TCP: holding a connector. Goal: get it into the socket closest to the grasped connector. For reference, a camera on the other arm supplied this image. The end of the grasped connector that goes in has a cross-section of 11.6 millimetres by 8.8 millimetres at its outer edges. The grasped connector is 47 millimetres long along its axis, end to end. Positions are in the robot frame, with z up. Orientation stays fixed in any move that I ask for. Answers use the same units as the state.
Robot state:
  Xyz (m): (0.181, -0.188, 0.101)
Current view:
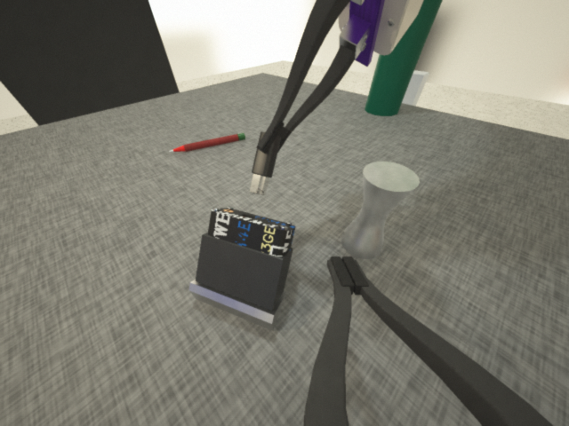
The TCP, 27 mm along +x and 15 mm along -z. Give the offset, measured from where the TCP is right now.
(0.027, 0.000, -0.015)
